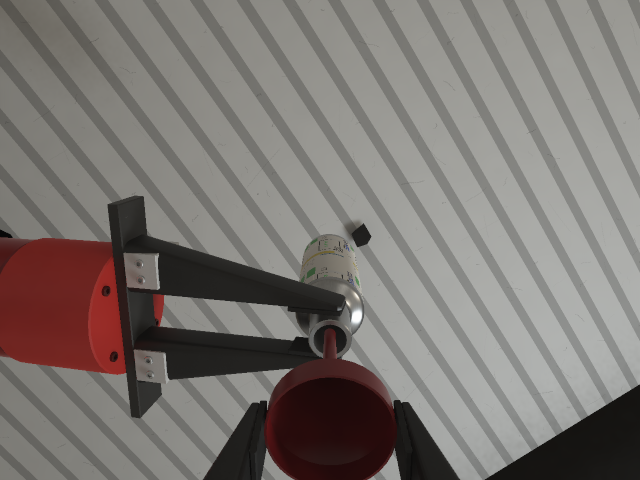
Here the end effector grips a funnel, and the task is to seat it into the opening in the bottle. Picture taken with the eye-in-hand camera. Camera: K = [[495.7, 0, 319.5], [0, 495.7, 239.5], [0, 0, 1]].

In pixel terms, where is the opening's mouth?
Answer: x=330, y=340

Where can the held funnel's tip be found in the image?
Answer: x=329, y=333

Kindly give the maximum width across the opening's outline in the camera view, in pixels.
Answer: 33

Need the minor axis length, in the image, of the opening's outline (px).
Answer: 30

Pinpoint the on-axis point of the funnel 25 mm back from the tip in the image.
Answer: x=330, y=362

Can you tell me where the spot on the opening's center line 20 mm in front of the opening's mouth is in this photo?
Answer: x=330, y=362

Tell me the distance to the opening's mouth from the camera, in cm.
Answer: 22.6 cm

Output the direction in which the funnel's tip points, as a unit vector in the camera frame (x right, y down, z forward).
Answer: [0.02, -0.27, 0.96]

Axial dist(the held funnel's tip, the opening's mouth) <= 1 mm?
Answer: yes

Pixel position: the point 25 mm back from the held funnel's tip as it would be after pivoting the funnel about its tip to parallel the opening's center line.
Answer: x=330, y=362

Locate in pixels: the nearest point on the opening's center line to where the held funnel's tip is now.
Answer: x=330, y=340

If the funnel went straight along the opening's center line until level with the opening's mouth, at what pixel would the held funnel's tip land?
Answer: x=329, y=333

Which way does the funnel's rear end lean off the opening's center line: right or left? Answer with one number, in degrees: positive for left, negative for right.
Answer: 0

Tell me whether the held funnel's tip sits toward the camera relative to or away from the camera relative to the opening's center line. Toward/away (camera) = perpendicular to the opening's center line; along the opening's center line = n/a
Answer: toward
